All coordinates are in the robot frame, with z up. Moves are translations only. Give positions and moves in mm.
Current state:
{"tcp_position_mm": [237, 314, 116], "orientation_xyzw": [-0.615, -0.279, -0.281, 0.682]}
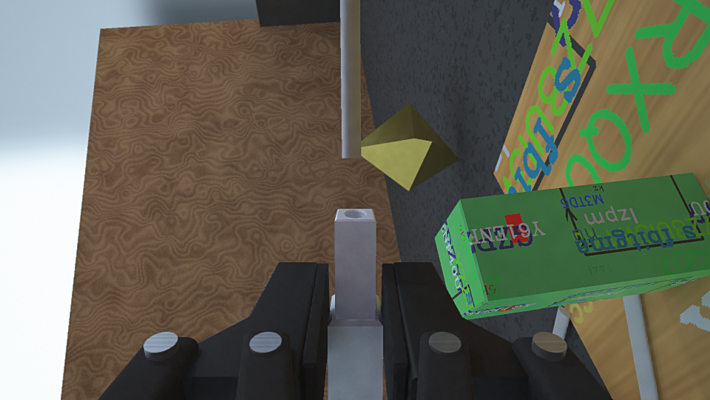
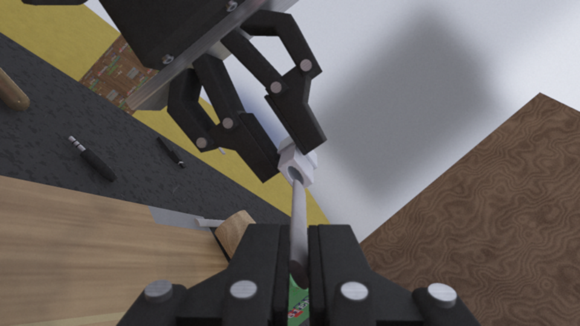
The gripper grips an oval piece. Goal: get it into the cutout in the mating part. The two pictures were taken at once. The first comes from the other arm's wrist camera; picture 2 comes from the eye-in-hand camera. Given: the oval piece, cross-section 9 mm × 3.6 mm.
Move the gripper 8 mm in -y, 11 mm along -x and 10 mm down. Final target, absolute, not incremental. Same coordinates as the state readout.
[226, 306, 106]
